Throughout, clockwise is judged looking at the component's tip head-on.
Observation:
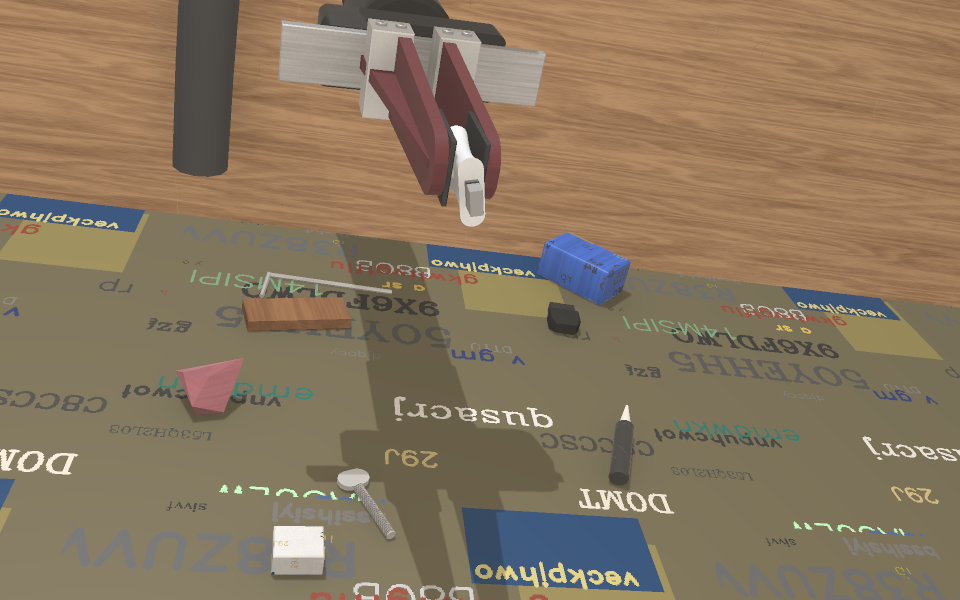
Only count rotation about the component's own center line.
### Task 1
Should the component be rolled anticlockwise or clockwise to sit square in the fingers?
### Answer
Clockwise

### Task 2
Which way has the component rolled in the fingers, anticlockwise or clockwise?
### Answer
Anticlockwise
